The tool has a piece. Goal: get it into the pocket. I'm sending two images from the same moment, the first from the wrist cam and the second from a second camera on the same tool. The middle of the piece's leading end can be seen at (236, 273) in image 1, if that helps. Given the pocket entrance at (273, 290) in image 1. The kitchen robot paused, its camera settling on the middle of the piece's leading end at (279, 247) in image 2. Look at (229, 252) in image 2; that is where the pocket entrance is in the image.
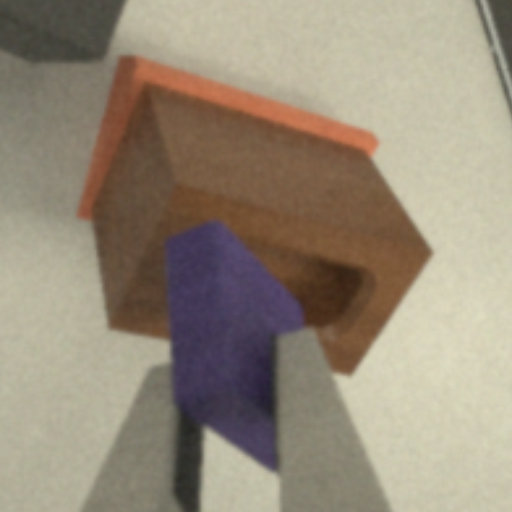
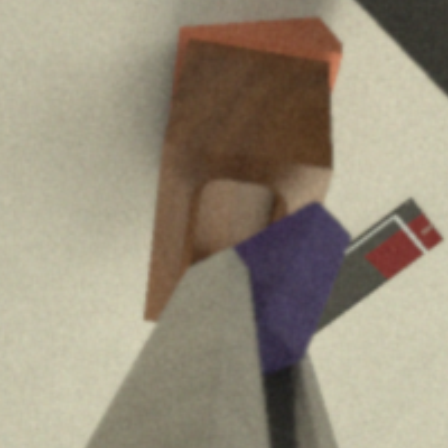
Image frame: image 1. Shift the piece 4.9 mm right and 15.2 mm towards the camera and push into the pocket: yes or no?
No. That move goes the wrong way. Tilt the piece's tail end 11.4 degrees right and 13.3 degrees towards the camera, pivoting on its leading end. Twist it 34.0 degrees counterclockwise, as seen from its tail end. Move the piece 4.9 mm right and 15.2 mm away from the camera. Then slide it straight in.
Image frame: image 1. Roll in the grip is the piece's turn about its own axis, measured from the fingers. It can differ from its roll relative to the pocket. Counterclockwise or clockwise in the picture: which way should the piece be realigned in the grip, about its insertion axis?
clockwise
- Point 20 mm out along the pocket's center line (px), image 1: (305, 370)
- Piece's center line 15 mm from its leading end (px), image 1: (245, 356)
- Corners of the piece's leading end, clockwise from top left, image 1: (167, 238), (215, 218), (297, 304), (253, 320)
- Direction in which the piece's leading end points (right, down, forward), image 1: [-0.07, -0.78, 0.63]
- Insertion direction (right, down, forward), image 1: [-0.19, -0.56, 0.80]
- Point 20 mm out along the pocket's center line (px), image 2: (219, 334)
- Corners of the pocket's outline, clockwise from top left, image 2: (202, 183), (281, 196), (252, 312), (184, 302)
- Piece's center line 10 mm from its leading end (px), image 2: (260, 285)
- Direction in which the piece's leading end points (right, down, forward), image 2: [0.35, -0.52, 0.78]
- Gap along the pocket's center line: 9.6 mm
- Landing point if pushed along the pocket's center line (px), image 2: (280, 210)
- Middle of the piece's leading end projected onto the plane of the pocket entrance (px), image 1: (223, 238)
